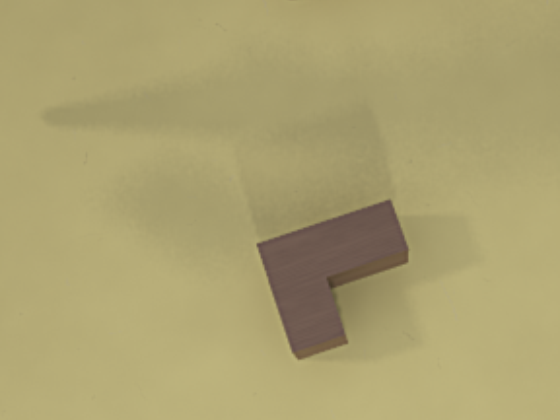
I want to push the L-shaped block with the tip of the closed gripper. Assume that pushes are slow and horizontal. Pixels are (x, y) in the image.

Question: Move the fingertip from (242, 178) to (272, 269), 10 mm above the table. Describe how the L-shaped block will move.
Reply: It slides, and turns counterclockwise by about 20° (seen from above).
